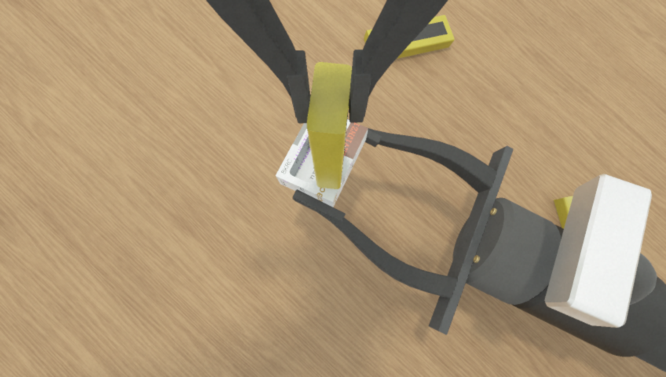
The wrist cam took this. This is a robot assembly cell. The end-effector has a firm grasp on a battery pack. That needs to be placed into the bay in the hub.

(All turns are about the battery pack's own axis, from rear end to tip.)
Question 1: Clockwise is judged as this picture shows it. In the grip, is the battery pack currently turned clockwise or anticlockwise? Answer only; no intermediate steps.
Clockwise
